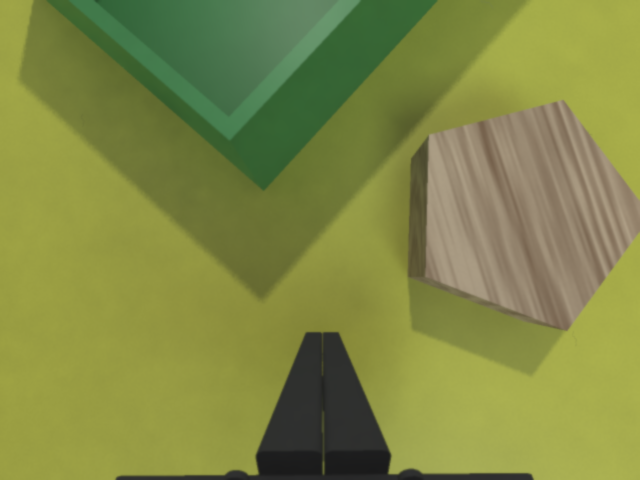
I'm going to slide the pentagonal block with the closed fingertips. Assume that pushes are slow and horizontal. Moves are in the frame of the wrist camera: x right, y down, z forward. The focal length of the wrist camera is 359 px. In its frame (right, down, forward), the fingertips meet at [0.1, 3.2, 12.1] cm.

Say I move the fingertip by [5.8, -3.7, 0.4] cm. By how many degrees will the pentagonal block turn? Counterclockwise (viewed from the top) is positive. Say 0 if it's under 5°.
0

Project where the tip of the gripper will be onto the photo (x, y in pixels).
[489, 225]

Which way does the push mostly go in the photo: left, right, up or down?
right

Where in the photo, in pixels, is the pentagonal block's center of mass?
[507, 215]
